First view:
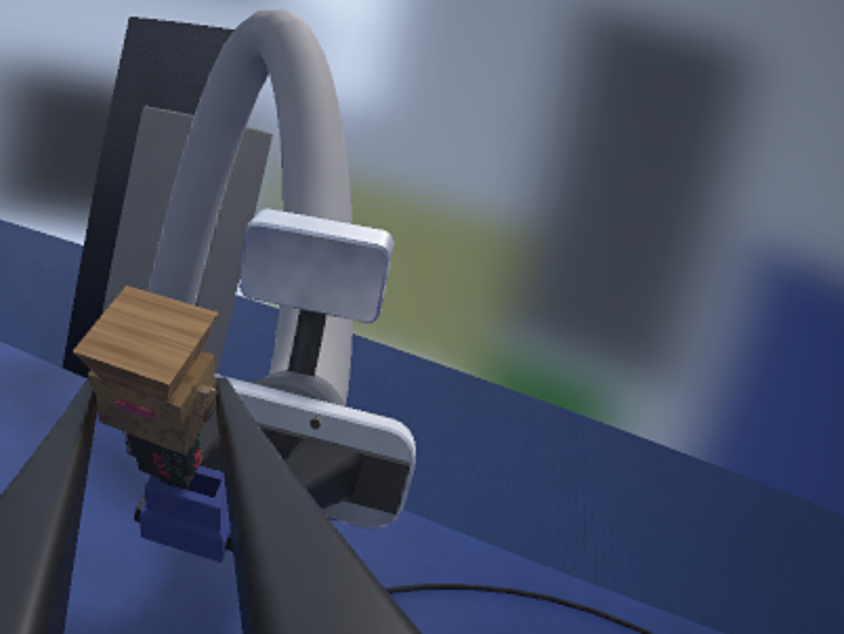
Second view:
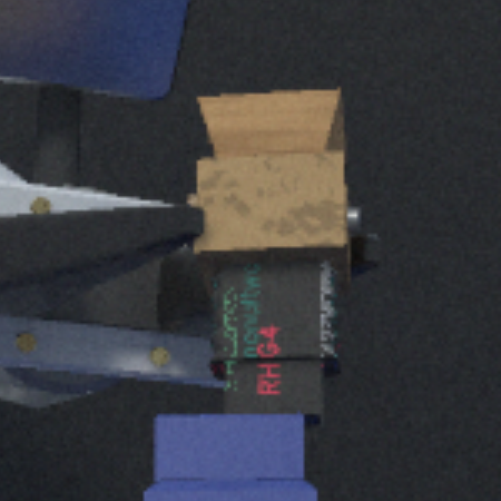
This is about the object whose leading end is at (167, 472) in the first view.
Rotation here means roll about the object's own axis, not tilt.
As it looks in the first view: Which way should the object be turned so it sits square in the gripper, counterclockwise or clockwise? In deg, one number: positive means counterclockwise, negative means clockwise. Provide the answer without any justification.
29
